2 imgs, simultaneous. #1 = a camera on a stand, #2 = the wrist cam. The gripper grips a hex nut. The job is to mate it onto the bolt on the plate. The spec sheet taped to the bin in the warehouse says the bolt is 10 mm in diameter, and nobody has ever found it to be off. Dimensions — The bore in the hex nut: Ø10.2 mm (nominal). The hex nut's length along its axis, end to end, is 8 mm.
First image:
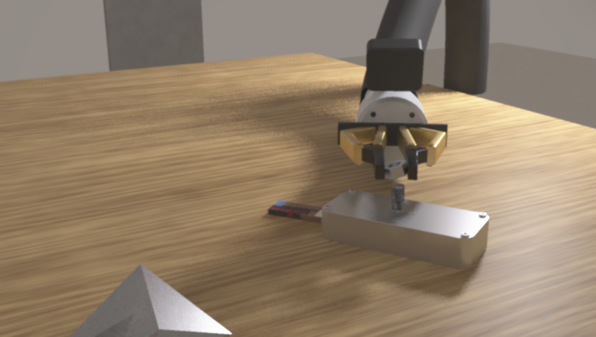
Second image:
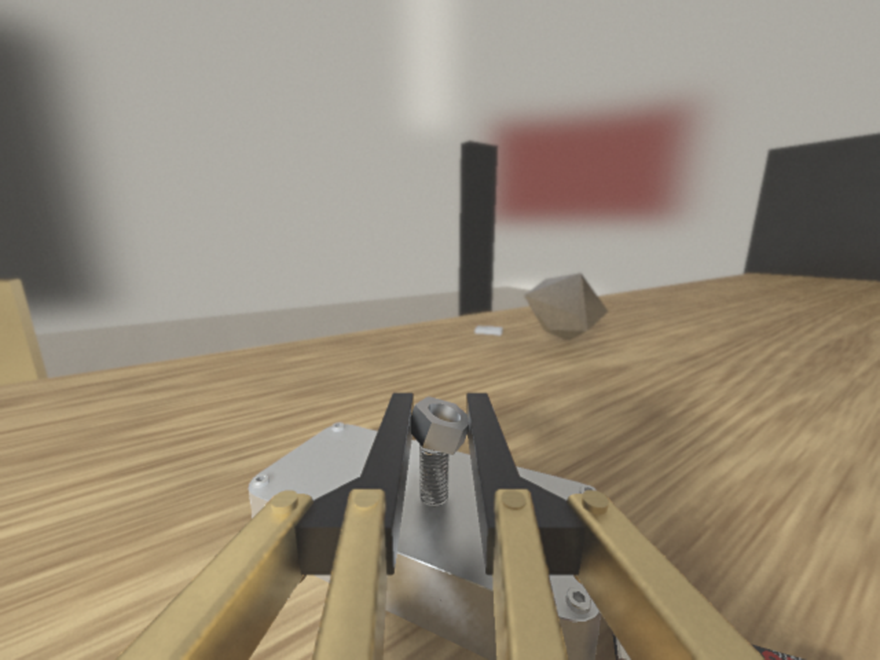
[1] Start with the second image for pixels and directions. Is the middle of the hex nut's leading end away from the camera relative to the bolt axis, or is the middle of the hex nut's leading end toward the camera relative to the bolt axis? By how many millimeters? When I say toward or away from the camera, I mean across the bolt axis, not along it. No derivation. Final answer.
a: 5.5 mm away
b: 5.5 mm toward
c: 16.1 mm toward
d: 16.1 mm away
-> b

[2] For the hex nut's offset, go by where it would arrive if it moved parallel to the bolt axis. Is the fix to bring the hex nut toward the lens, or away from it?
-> Away from the lens, 5.5 mm.

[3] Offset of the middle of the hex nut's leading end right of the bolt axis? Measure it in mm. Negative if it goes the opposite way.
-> 0.4

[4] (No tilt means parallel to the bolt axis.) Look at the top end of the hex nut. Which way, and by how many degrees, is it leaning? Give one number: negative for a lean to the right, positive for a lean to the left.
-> -19°

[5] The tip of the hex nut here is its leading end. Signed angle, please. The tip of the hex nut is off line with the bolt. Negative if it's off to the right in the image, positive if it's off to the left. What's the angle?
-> 19°
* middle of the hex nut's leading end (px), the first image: [397, 174]
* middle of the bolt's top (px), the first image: [398, 185]
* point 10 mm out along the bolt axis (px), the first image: [398, 172]
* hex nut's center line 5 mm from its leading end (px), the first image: [395, 168]
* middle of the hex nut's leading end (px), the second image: [435, 436]
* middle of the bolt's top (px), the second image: [434, 444]
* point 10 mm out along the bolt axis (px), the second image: [433, 416]
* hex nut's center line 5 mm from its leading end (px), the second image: [440, 422]
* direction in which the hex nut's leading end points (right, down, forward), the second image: [-0.33, 0.92, 0.23]
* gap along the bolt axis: 6.2 mm
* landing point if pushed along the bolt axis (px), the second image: [435, 454]
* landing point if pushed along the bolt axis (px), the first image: [397, 182]
